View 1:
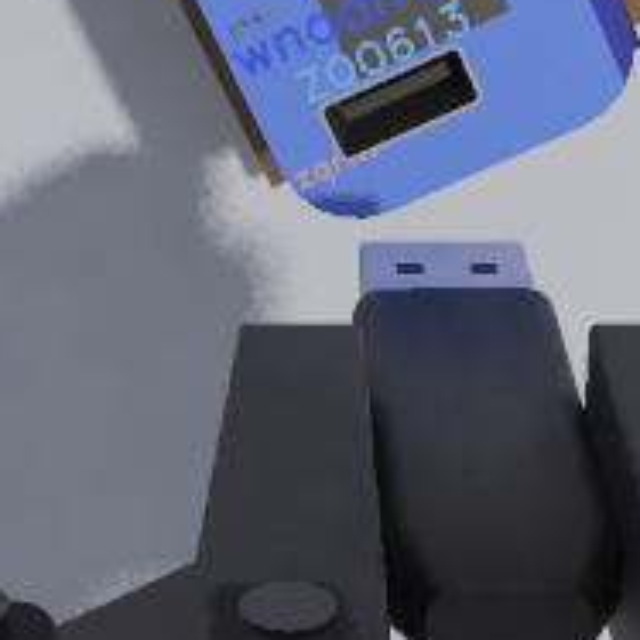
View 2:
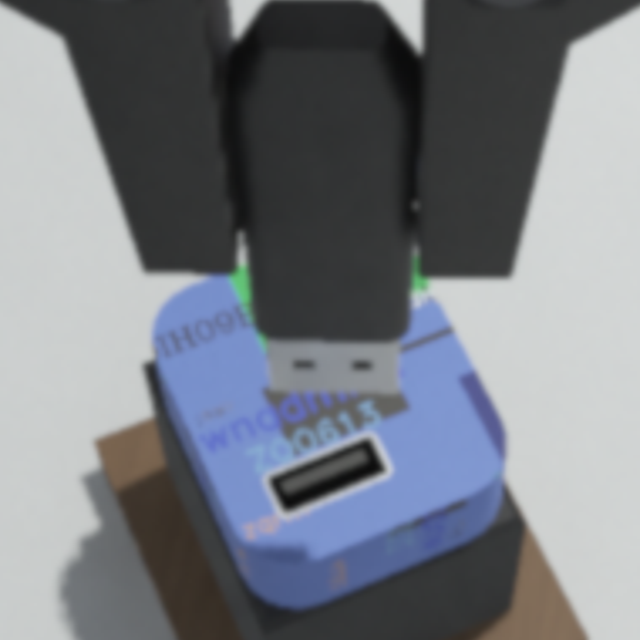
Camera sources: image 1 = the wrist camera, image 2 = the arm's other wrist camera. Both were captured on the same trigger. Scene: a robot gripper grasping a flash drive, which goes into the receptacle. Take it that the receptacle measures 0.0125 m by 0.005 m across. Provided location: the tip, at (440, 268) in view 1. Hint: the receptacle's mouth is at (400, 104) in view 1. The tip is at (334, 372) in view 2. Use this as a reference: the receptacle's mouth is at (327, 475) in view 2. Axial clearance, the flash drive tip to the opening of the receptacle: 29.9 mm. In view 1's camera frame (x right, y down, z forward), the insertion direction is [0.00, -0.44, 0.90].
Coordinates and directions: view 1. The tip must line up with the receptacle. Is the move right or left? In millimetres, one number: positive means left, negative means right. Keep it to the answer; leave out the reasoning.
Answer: 1
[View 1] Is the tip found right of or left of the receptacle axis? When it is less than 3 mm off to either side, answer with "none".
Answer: none
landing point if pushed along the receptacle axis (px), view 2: (340, 500)
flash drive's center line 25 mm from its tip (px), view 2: (329, 231)
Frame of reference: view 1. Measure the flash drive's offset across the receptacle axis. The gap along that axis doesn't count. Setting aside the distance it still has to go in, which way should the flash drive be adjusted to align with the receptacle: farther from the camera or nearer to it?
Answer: Nearer
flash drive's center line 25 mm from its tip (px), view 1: (467, 413)
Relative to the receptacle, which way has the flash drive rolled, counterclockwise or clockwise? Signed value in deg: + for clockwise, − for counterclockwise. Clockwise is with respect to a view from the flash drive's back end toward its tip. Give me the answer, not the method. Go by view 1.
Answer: 25
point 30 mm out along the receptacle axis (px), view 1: (421, 231)
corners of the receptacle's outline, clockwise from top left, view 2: (265, 477), (370, 434), (389, 472), (283, 516)
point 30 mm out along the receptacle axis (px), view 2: (319, 343)
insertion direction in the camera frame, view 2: [-0.01, 0.45, 0.90]
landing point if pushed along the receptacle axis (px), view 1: (417, 137)
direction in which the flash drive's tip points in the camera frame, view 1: [0.00, -0.44, 0.90]
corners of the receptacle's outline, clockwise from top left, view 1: (321, 108), (456, 47), (479, 99), (345, 159)
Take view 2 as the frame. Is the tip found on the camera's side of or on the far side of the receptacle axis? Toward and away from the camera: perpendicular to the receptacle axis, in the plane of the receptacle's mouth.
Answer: camera's side
